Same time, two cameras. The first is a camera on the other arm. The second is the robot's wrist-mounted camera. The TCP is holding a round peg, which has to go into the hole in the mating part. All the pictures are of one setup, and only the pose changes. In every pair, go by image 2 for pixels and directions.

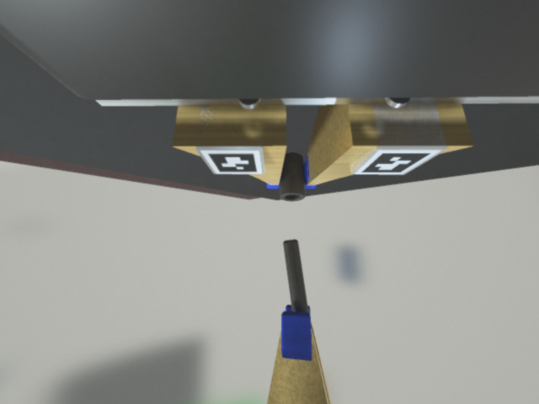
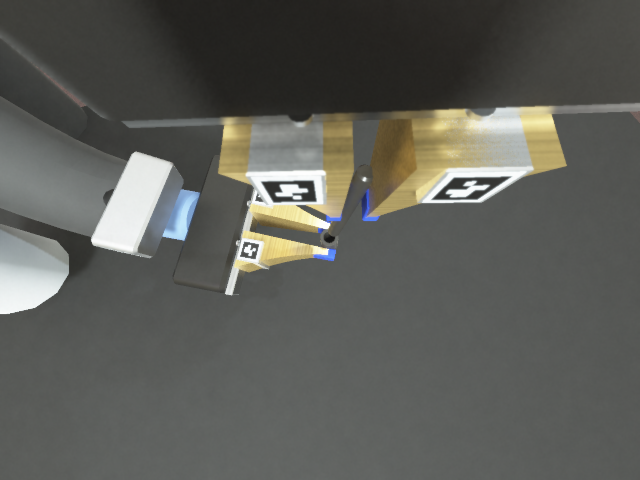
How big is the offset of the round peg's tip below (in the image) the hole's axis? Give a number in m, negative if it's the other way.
+0.0022
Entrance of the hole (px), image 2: (329, 237)
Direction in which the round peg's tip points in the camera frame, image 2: [-0.14, 0.35, 0.93]

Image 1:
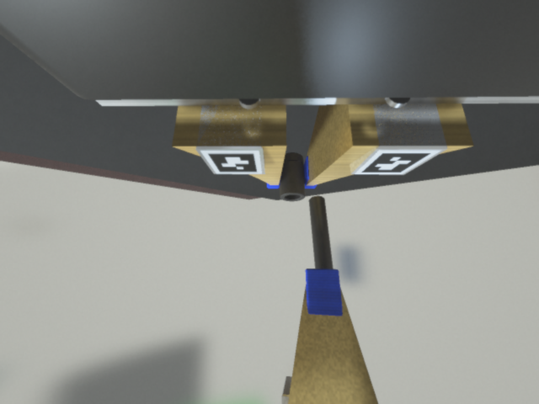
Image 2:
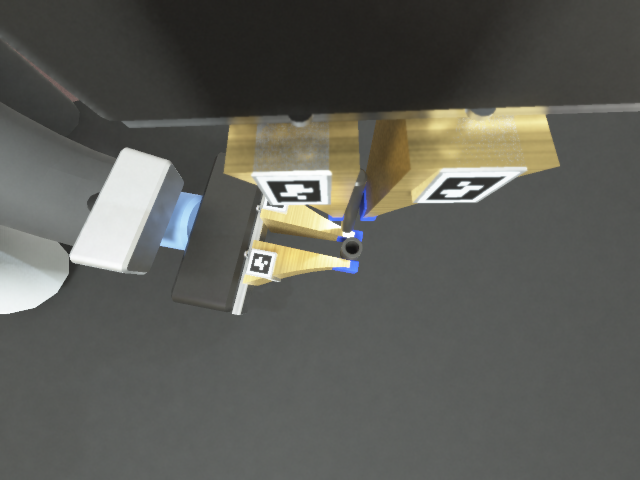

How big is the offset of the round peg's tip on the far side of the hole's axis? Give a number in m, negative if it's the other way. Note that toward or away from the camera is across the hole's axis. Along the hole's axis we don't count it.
+0.0115
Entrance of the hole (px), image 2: (352, 247)
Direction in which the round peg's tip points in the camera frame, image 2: [0.06, 0.28, 0.96]

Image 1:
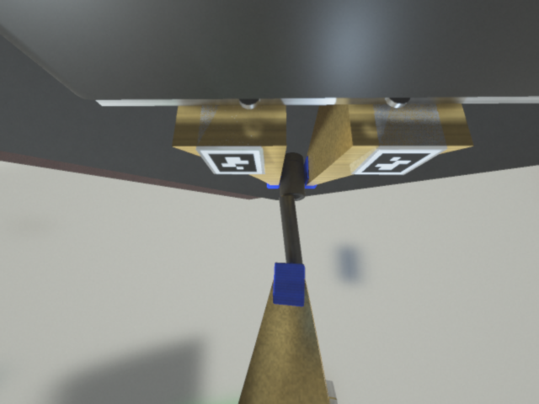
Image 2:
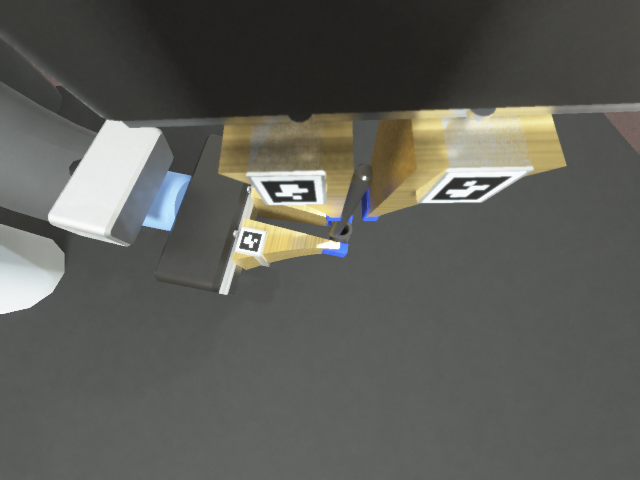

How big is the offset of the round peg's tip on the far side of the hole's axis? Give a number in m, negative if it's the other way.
-0.0045
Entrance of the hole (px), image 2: (342, 228)
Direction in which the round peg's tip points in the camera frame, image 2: [-0.14, 0.37, 0.92]

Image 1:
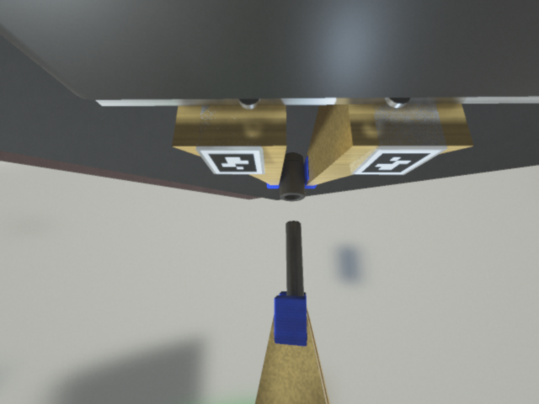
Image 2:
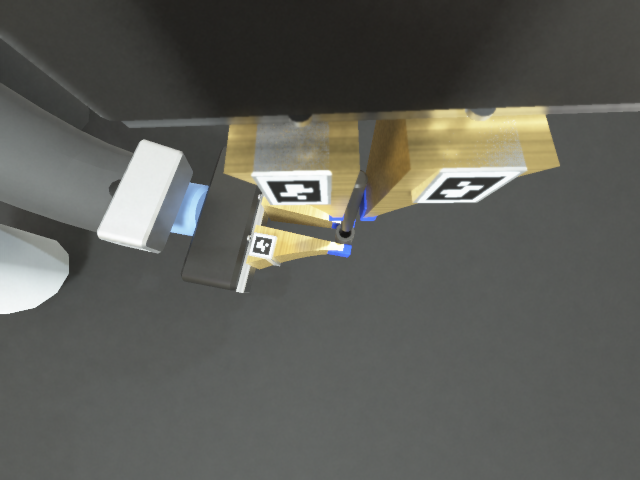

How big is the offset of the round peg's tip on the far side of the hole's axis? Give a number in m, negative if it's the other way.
0.0000
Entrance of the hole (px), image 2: (345, 231)
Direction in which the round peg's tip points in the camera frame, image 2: [0.05, 0.25, 0.97]
